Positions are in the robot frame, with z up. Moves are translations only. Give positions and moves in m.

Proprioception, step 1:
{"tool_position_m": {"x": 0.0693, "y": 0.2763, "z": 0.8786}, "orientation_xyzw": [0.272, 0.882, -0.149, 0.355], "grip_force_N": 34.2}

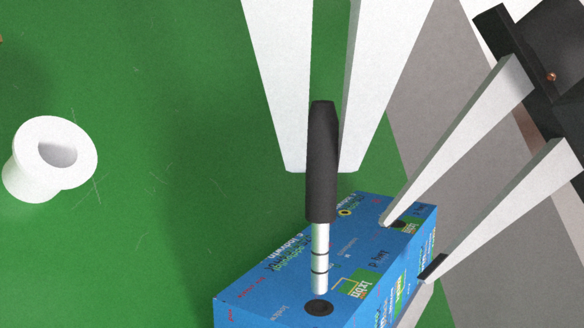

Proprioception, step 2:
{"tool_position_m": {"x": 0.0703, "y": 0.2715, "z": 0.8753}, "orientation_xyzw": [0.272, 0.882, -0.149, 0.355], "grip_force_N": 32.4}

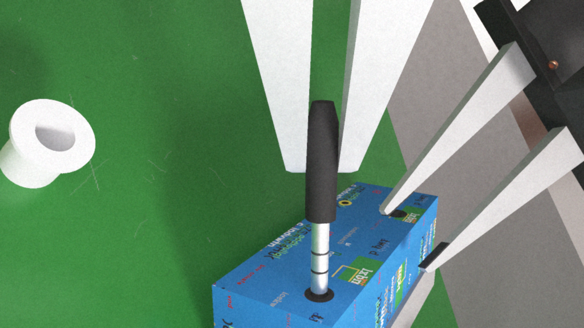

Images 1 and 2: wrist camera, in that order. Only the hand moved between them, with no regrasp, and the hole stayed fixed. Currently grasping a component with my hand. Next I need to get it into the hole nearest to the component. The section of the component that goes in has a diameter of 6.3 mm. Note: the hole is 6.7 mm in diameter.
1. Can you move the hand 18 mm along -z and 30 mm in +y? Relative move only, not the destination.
{"x": 0.0000, "y": 0.0300, "z": -0.0180}
